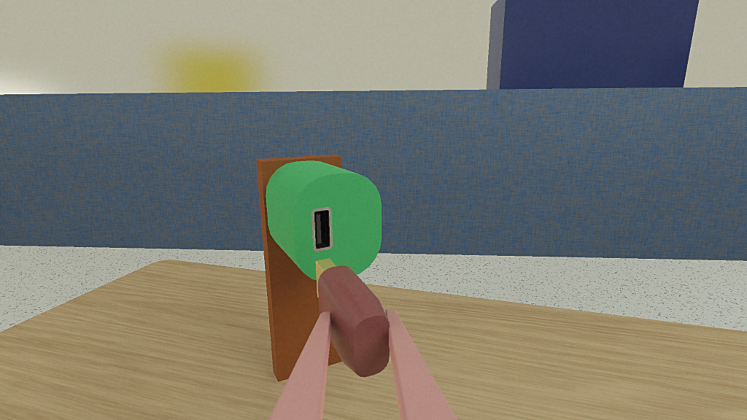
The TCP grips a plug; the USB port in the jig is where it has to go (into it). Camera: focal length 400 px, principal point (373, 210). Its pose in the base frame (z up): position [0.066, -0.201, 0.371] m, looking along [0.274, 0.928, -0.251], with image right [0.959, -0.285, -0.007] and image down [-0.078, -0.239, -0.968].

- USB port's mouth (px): (322, 229)
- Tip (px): (323, 277)
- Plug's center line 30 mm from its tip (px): (361, 331)
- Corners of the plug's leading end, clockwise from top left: (315, 260), (329, 258), (331, 293), (317, 296)
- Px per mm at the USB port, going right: 3.0
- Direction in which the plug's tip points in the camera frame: [-0.41, -0.28, 0.87]
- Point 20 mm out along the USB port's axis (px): (348, 248)
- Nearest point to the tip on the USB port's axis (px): (334, 238)
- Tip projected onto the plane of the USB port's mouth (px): (312, 266)

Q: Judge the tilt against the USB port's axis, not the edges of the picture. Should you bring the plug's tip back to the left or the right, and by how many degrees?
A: The left, 4°

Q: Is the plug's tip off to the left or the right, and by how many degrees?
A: The right, 4°

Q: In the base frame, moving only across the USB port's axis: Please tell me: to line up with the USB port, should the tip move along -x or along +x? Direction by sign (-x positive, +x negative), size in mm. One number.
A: -4

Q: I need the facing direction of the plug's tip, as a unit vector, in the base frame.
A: [-0.13, 0.99, 0.05]

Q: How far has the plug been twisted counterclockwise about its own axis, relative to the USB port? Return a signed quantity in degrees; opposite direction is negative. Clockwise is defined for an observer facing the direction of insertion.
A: 1

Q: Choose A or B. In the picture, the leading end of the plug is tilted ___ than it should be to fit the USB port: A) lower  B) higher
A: B

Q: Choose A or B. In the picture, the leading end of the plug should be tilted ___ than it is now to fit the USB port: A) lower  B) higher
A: A

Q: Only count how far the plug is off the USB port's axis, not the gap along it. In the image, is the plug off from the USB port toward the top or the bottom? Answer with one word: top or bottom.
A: bottom

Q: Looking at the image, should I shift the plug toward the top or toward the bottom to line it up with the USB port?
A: Shift it toward the top of the image.

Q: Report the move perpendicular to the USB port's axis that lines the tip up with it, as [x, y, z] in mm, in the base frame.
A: [3.9, 0.8, 11.8]

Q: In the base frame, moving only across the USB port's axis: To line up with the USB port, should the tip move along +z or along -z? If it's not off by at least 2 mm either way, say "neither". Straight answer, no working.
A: +z

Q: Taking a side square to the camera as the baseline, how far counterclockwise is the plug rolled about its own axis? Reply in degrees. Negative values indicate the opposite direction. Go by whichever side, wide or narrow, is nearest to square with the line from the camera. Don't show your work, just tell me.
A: -28
